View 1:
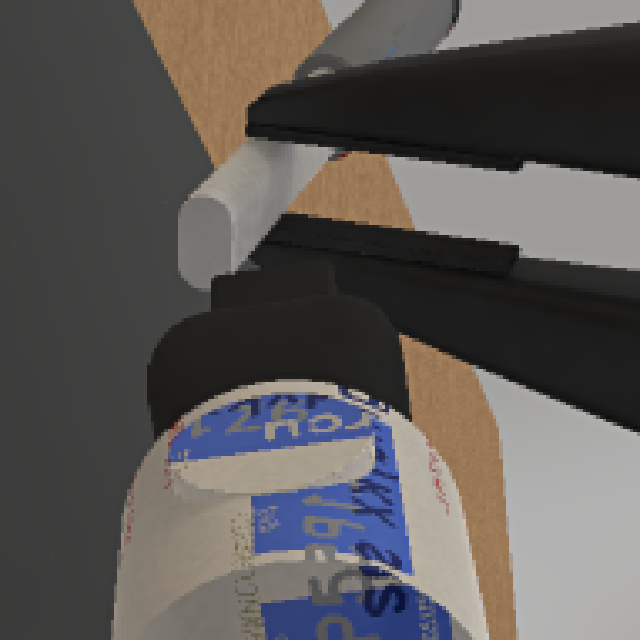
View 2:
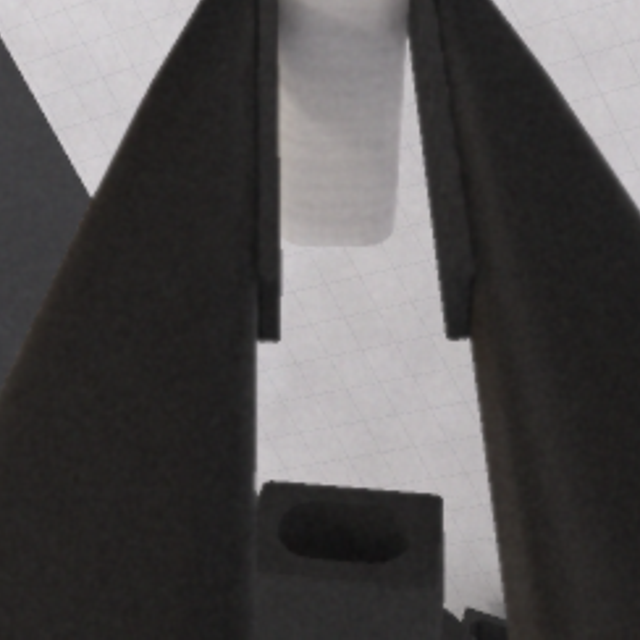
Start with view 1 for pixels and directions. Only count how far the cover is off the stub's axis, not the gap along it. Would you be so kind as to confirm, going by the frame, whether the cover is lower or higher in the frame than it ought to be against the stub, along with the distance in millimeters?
Lower, 2 mm

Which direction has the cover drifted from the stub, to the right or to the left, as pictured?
It has drifted to the right.

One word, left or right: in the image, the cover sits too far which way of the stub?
right

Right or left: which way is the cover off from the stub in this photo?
It's off to the right.

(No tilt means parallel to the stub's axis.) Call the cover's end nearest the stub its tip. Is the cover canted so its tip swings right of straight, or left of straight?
Left

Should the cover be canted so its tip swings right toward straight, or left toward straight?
Right

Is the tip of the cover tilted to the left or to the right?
The tip is tilted to the left.

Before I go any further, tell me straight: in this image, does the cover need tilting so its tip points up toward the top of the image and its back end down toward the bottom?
No

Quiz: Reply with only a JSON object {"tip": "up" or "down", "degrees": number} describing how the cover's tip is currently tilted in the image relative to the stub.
{"tip": "up", "degrees": 2}

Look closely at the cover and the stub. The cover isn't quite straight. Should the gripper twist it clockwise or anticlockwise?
clockwise

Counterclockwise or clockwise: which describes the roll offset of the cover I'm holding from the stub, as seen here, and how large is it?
Counterclockwise, 10°.
